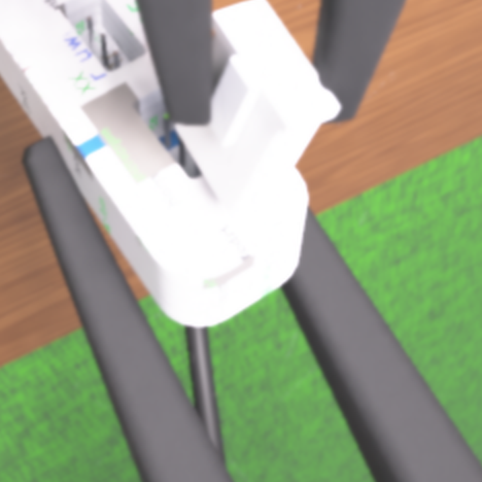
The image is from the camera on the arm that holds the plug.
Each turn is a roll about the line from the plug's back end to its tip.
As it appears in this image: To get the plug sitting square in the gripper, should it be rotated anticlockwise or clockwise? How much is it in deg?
clockwise, 29.3°
